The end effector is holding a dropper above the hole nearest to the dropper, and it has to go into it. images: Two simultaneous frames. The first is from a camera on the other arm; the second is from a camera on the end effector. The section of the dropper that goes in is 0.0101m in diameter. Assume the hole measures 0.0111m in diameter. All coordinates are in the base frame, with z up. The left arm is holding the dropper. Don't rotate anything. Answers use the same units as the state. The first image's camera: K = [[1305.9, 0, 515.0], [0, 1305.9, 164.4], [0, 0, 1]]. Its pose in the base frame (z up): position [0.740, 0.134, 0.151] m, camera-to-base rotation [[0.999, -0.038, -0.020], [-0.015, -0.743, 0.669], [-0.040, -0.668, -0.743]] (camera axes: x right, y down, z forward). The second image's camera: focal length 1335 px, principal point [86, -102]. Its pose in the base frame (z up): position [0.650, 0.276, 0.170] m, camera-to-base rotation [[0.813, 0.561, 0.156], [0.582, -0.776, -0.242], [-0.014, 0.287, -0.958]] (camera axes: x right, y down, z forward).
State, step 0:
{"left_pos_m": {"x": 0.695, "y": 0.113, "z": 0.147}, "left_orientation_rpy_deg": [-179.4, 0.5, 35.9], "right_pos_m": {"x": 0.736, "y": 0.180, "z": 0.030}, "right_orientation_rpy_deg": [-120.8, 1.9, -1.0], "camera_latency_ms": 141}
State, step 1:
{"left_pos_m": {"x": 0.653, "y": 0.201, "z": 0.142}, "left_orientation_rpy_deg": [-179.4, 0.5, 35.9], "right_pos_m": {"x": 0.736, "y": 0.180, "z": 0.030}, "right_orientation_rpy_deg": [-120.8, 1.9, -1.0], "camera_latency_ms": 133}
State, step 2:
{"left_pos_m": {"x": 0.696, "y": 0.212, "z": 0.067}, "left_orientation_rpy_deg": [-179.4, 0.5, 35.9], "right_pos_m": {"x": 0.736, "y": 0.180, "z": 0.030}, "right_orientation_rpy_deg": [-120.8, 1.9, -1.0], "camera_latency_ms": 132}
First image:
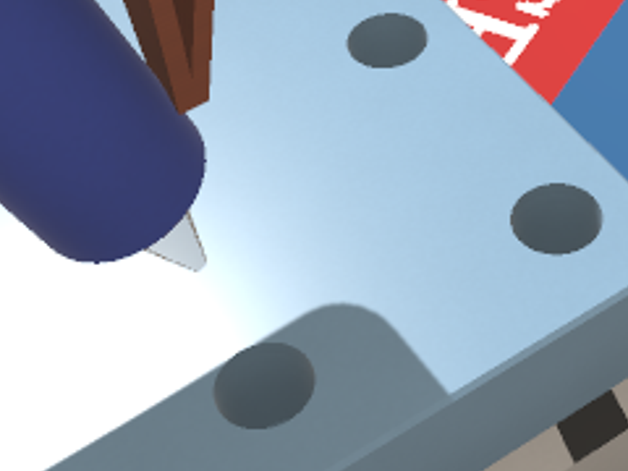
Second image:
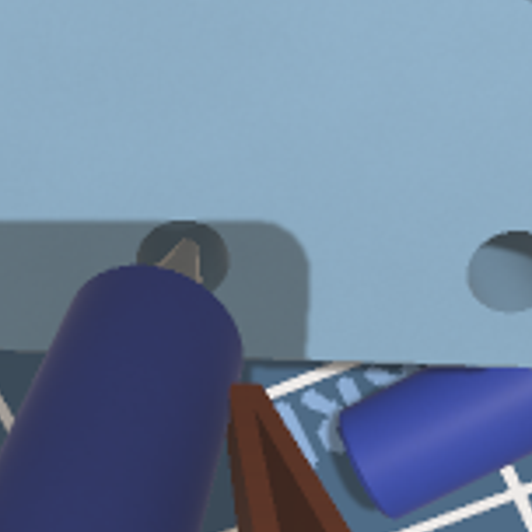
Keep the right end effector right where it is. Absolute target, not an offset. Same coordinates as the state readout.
{"x": 0.736, "y": 0.180, "z": 0.030}
